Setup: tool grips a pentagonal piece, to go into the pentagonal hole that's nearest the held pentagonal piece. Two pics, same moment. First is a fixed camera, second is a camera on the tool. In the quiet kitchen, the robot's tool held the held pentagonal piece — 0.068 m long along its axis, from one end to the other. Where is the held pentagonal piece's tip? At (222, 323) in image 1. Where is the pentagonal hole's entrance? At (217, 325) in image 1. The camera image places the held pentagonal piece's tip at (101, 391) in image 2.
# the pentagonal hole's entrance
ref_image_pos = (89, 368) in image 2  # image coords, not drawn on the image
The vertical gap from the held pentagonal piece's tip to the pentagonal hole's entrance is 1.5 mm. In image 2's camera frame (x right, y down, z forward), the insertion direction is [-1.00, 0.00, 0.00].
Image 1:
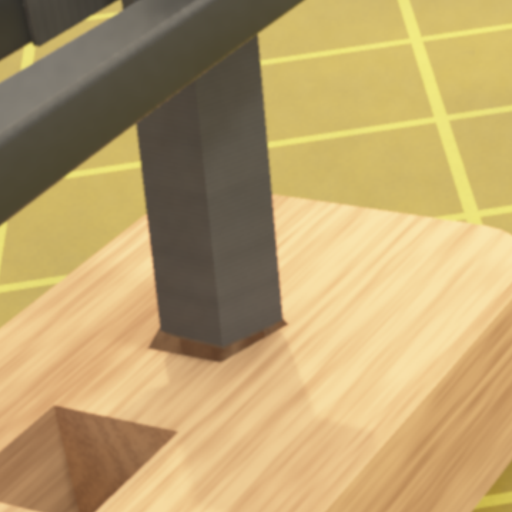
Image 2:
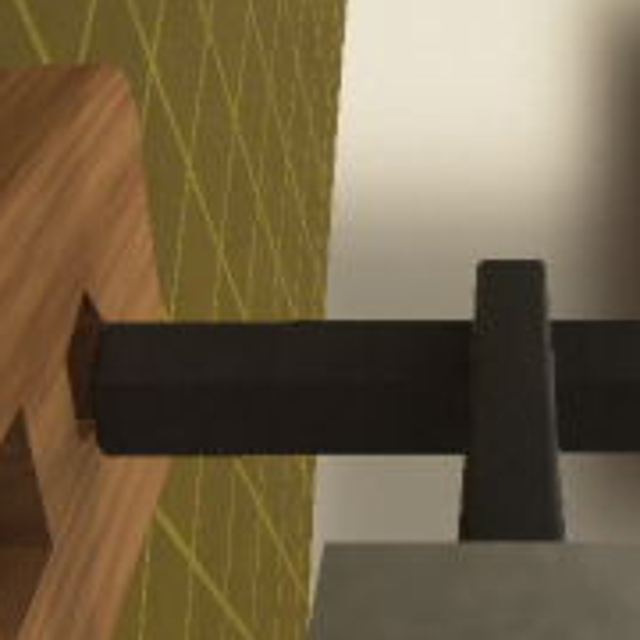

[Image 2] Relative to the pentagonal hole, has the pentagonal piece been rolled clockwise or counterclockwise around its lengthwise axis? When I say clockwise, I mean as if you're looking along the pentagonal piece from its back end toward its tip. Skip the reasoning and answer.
clockwise
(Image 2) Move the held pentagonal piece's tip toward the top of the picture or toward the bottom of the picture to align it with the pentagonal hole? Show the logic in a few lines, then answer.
Tip at (101, 391), pentagonal hole at (89, 368)
Gap along the axis ≈ 1.5 mm
Pushed straight in, it lands at (88, 391)
Its miss has a component of 22.6 px toward the bottom of the picture
Scale that way ≈ 8.84 px/mm
Offset = 22.6 / 8.84 = 2.6 mm
Final answer: up
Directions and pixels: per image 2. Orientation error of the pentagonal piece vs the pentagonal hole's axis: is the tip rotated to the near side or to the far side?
near side
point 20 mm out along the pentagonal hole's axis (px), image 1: (190, 182)
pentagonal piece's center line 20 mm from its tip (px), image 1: (207, 175)
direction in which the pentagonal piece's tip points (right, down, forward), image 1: [0.03, 0.91, 0.41]
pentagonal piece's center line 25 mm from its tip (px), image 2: (320, 390)
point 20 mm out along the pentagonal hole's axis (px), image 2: (261, 368)
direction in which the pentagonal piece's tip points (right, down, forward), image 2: [-1.00, 0.01, -0.08]
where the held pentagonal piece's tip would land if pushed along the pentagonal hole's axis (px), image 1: (224, 333)
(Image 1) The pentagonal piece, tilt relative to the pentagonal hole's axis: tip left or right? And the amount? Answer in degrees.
4 degrees left
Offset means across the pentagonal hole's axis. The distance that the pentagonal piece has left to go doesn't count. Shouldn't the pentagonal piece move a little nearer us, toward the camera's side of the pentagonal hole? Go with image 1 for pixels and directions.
No
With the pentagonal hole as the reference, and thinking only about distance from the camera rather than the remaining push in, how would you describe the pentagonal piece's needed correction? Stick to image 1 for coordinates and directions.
Further from the camera
